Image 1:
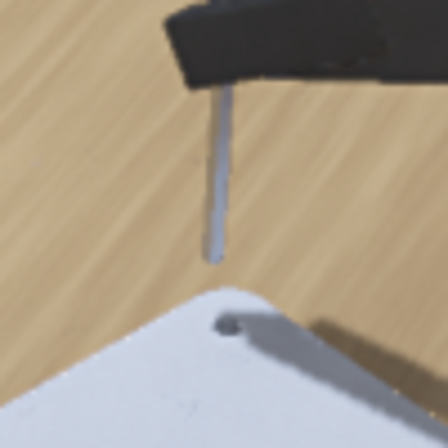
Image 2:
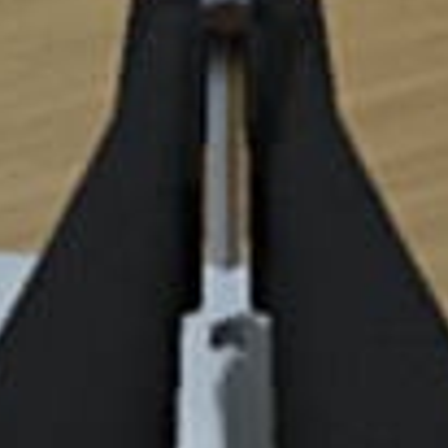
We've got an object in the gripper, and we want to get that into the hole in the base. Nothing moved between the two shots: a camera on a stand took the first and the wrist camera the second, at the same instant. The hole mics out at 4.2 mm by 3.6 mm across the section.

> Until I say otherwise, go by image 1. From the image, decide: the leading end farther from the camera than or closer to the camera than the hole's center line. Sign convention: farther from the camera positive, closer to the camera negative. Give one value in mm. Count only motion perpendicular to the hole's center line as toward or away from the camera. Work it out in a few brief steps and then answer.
Image 1: leading end at [212, 258], hole at [227, 326]
Image 2: leading end at [226, 258], hole at [227, 336]
Let g be the gap along the axis, d the offset away from image 1's camera, and s the offset to the right in image 1
s ≈ -2.7 mm
In image 1 it looks 8.8 mm out along the axis: 0.78 g + 0.63 d = 8.8
In image 2 it looks 0.3 mm across the axis (right is positive): 0.83 d + 0.56 s = 0.3
Solving: g = 9.5 mm, d = 2.2 mm
Final answer: 2.2

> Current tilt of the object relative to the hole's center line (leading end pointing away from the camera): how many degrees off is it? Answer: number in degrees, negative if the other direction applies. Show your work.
If it were straight, the object would be seen about 52° from end-on
It's seen about 55° from end-on
Its upper end leans 55 - 52 = 3° farther from the camera, so its leading end points closer to the camera
Final answer: -3

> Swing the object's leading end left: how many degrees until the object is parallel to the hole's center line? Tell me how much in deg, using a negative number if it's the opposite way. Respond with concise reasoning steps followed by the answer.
Leading end at [212, 258]
20 mm back along its center line: [220, 133]
If it were straight, that would be at [223, 137]
The difference has a component of 3.8 px left
At about 7.62 px/mm, that's 3.8 / 7.62 = 0.5 mm
Its upper end leans asin(0.5 / 20) = 1° that way, so its leading end points right
Final answer: 1

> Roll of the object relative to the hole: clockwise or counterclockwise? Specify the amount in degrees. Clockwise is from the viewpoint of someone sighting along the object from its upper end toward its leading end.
Can't tell exactly from this view: probably between 3° clockwise and 29° counterclockwise. A closer look or another angle would help.
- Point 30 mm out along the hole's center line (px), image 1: [243, 146]
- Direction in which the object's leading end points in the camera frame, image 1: [-0.04, 0.89, 0.46]
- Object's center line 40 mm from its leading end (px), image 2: [226, 7]
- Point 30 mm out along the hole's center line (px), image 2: [219, 187]
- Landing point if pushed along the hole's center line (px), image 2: [228, 303]
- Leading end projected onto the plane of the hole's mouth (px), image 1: [207, 314]
